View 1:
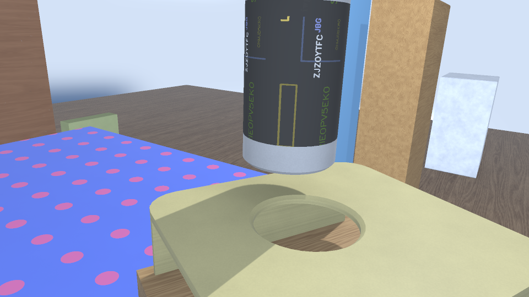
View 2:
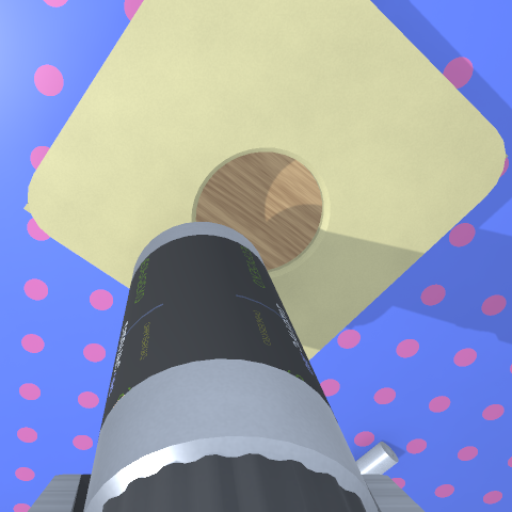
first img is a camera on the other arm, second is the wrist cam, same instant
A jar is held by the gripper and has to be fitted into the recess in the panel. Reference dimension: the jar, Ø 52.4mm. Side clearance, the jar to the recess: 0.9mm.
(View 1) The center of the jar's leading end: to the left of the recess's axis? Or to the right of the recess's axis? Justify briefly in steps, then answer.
Leading end at (288, 159), recess at (306, 219)
Gap along the axis ≈ 20.6 mm
Pushed straight in, it lands at (286, 192)
Its miss has a component of 21.6 px to the left
Scale that way ≈ 1.83 px/mm
Offset = 21.6 / 1.83 = 11.8 mm
Final answer: left
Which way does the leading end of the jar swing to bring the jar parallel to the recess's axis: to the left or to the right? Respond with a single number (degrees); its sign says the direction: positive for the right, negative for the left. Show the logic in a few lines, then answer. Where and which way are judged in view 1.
Leading end at (288, 159)
50 mm back along its center line: (293, 70)
If it were straight, that would be at (293, 70)
The difference has a component of 0.0 px to the right
At about 1.89 px/mm, that's 0.0 / 1.89 = 0.0 mm
Its back end leans asin(0.0 / 50) = 0° that way
Final answer: 0
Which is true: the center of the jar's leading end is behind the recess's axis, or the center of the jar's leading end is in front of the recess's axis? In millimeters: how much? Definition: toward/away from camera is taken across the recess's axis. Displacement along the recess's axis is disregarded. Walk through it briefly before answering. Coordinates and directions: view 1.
View 1: leading end at (288, 159), recess at (306, 219)
View 2: leading end at (198, 282), recess at (260, 217)
Let g be the gap along the axis, d the offset away from view 1's camera, and s the offset to the right in view 1
s ≈ -11.8 mm
In view 1 it looks 32.7 mm out along the axis: 0.88 g + 0.47 d + 0.02 s = 32.7
In view 2 it looks -33.3 mm across the axis (right is positive): -0.96 d + 0.28 s = -33.3
Solving: g = 20.7 mm, d = 31.2 mm
Final answer: behind, 31.2 mm
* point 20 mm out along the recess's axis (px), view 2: (270, 234)
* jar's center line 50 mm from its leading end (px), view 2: (207, 361)
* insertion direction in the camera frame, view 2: [0.00, -0.40, 0.92]
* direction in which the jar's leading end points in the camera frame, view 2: [0.00, -0.40, 0.92]
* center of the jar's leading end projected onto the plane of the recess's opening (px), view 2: (196, 261)
